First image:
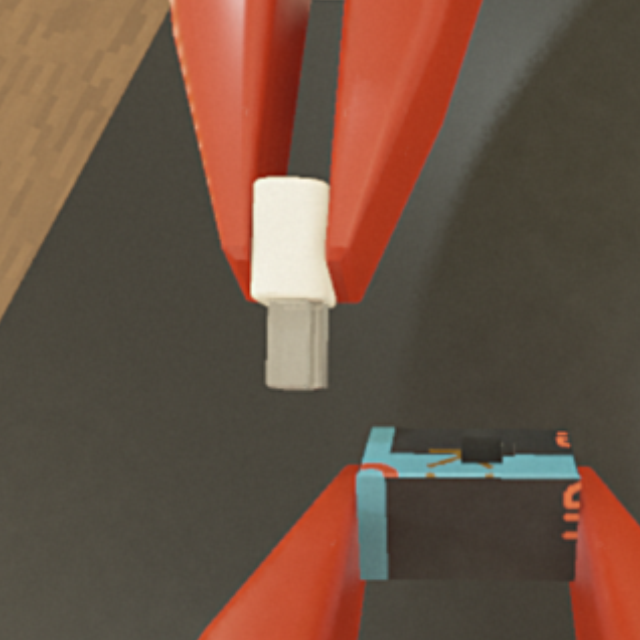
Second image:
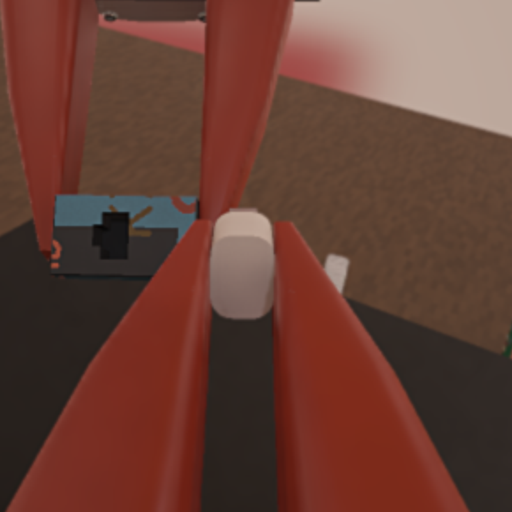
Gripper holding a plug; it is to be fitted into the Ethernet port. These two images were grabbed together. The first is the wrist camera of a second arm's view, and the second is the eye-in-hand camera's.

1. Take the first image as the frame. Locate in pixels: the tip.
[293, 388]
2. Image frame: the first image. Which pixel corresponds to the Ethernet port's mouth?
[481, 449]
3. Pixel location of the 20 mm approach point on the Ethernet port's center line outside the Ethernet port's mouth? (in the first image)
[483, 343]
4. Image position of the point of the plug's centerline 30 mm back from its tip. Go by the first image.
[296, 218]
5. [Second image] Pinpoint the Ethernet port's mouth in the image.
[114, 235]
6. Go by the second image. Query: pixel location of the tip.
[242, 231]
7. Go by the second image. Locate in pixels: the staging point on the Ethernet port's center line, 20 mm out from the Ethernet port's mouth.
[101, 226]
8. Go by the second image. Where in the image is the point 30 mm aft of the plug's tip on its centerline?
[242, 269]
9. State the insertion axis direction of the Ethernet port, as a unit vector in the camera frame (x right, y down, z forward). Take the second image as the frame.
[0.03, 0.23, 0.97]
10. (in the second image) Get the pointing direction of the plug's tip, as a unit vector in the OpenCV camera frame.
[0.04, -0.14, 0.99]
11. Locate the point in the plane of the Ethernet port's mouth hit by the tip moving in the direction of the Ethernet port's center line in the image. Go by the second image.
[242, 236]
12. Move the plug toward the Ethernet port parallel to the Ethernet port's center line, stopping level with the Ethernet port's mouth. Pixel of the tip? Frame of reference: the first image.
[297, 449]
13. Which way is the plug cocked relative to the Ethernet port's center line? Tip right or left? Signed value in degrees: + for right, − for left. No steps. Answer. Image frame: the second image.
0.8
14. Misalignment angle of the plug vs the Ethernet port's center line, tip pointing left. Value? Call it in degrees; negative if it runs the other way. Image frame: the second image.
-0.8
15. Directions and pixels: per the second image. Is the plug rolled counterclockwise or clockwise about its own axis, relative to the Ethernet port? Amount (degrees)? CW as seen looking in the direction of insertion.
0.0°
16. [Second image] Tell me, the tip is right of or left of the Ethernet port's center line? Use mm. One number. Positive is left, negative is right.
-33.3
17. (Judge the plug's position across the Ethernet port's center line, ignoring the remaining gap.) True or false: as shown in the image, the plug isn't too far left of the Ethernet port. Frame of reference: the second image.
True
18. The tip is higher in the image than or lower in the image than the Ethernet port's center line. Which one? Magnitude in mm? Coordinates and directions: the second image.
lower, 0.3 mm
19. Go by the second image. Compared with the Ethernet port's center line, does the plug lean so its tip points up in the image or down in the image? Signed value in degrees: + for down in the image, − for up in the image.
-21.4
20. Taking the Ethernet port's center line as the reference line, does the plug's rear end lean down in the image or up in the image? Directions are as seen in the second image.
down
